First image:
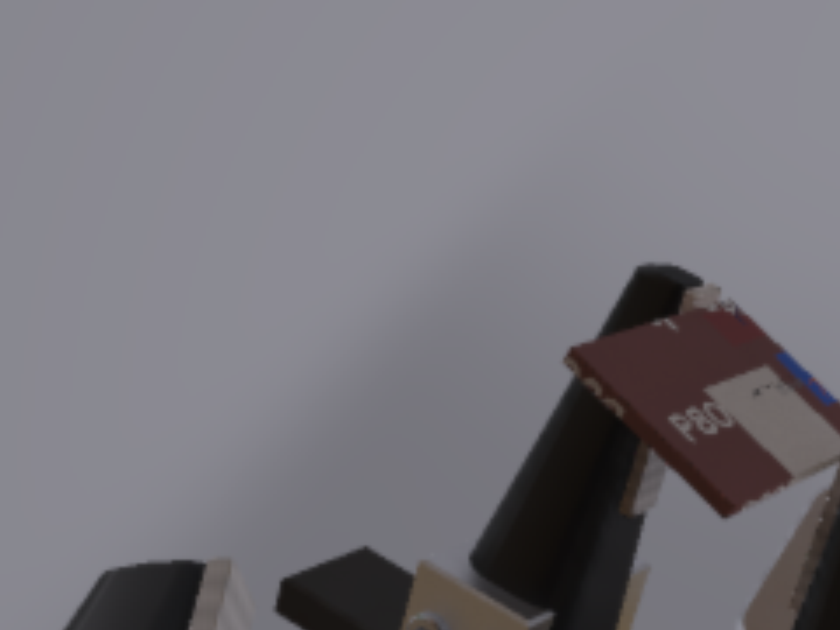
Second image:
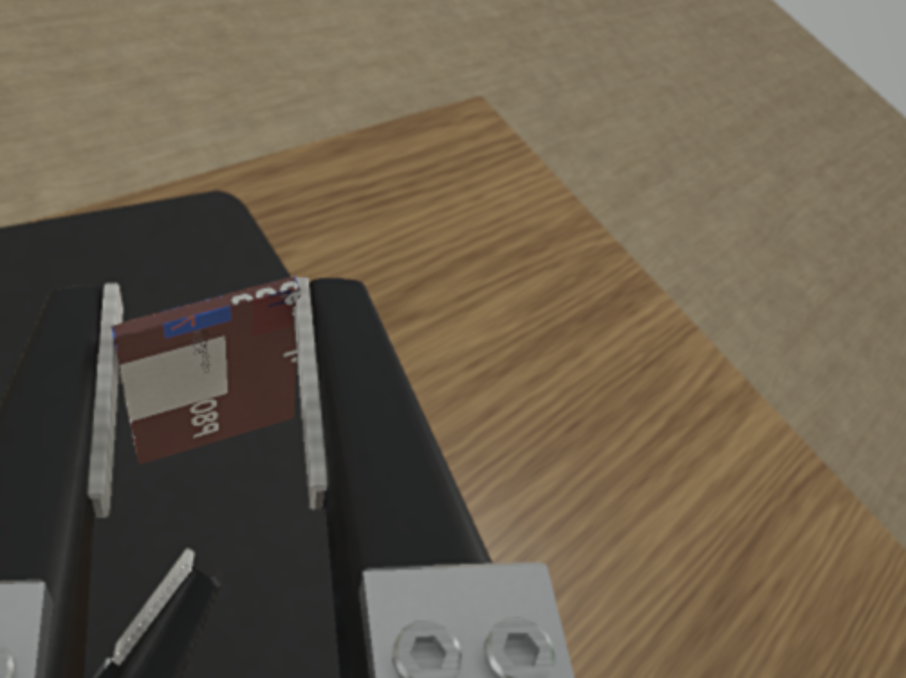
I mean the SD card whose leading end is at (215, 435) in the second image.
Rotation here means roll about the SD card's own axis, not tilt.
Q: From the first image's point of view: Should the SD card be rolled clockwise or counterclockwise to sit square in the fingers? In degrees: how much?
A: 17 degrees counterclockwise
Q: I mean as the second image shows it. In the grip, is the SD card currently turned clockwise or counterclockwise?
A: Counterclockwise
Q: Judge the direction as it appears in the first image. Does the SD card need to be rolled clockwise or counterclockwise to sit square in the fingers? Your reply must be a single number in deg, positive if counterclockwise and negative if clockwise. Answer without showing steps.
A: +17
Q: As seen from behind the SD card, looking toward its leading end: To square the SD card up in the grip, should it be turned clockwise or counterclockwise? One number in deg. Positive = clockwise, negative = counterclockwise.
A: +17
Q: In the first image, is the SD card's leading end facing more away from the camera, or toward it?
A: Toward
